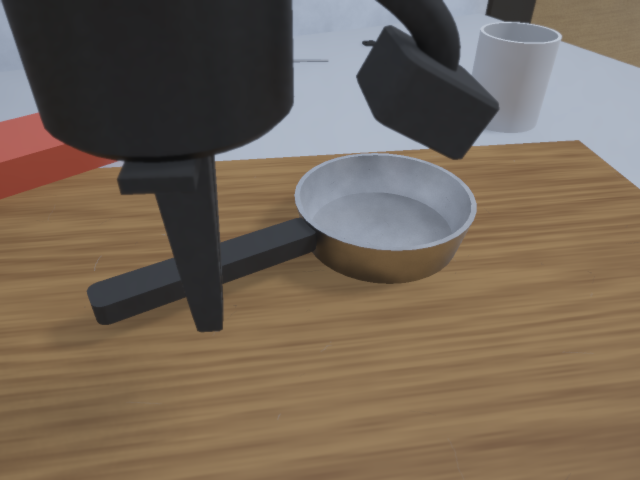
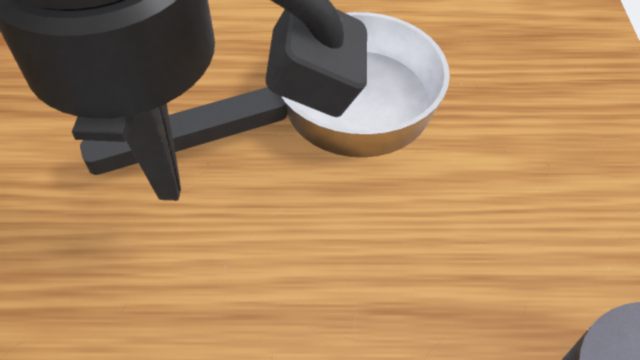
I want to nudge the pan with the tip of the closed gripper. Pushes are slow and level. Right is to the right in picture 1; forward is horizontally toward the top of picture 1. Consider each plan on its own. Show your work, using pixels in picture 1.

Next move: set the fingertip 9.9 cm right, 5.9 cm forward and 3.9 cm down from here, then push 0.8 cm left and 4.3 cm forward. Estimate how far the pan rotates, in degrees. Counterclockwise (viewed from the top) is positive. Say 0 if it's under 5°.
Center of mass: (366, 225)
Path: (396, 300) to (376, 256)
The line of the push goes through the center of mass.
That leaves almost no lever to turn it.
Answer: 0

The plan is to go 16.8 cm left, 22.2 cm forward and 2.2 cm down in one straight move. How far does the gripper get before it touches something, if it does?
Path of the gripper's tip: (211, 326) to (59, 148)
Height above the table: 4.6 cm to 2.5 cm
After 26.6 cm, a finger hits the box at (56, 146).
Answer: About 26.6 cm

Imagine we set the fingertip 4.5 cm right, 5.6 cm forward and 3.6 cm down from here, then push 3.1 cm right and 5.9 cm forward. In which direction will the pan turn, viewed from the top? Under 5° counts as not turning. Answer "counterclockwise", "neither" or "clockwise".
Center of mass: (366, 225)
Path: (308, 300) to (354, 242)
The line of the push goes through the center of mass.
That leaves almost no lever to turn it.
Answer: neither

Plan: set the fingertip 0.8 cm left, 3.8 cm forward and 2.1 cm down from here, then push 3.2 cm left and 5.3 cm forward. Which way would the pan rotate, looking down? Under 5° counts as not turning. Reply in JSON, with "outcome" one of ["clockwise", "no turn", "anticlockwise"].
Center of mass: (366, 225)
Path: (213, 302) to (177, 243)
Looking along the push, its line passes 12.8 cm left of the center of mass.
Pushing on the left turns it clockwise.
Answer: {"outcome": "clockwise"}

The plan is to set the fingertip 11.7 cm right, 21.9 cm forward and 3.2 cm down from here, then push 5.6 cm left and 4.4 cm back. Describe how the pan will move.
Center of mass: (366, 225)
Path: (396, 165) to (332, 191)
Looking along the push, its line passes 4.9 cm right of the center of mass.
Pushing on the right turns it counterclockwise.
Answer: It slides, and turns counterclockwise by about 30° (seen from above).
